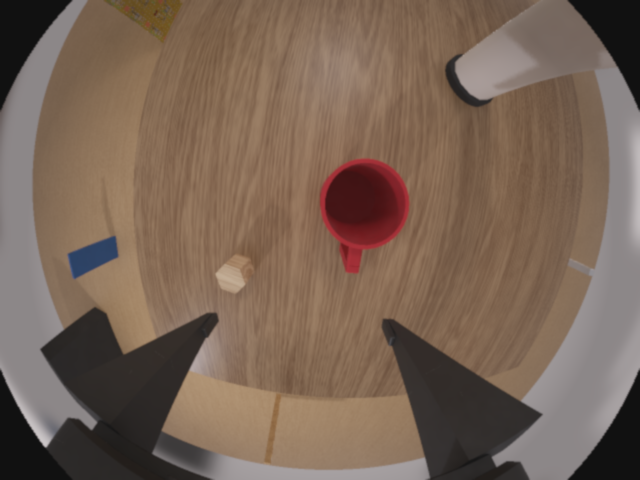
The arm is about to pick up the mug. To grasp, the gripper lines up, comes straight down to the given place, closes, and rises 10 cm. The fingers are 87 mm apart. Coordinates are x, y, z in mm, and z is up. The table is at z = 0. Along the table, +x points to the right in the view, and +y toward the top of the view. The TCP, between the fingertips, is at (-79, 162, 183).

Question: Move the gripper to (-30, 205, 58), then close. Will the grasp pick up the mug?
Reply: Yes.

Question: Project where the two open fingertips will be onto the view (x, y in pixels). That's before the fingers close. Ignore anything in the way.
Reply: (313, 208) and (397, 211)

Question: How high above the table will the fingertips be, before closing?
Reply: 58 mm
